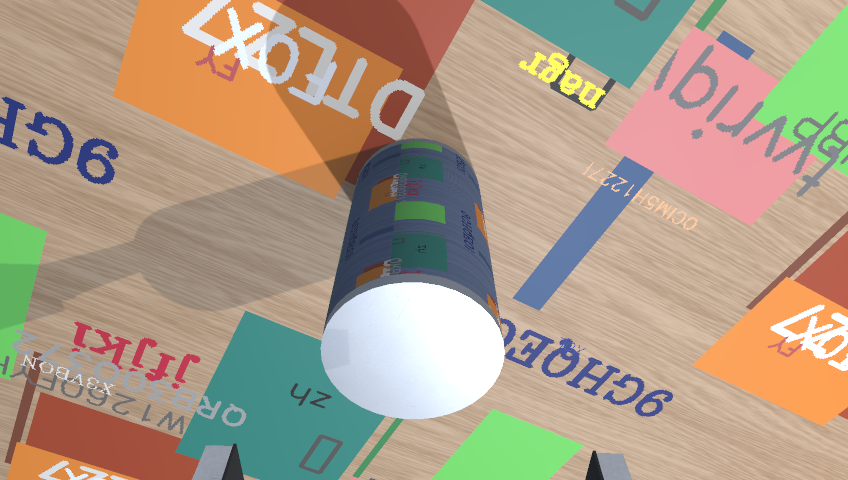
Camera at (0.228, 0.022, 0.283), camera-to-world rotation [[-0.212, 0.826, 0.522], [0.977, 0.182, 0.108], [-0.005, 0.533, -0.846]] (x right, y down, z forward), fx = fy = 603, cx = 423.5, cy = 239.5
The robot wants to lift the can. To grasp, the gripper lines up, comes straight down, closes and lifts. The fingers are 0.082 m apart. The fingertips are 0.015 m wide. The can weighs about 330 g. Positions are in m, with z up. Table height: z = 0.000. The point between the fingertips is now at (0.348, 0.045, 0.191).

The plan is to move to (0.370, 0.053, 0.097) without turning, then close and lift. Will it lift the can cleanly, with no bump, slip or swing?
Yes
